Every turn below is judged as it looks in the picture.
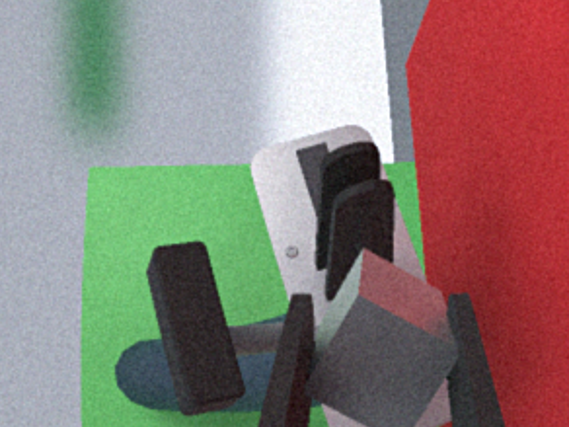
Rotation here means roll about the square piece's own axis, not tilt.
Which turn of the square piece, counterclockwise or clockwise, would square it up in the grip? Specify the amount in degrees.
Counterclockwise, 30°
